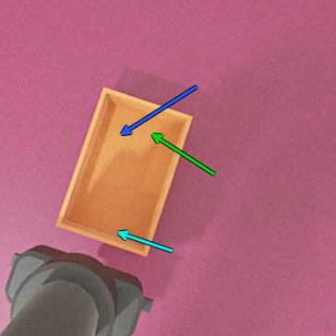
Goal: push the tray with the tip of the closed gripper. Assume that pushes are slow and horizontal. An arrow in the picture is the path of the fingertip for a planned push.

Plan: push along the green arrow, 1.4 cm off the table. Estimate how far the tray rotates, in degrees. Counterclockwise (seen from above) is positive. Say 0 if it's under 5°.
24
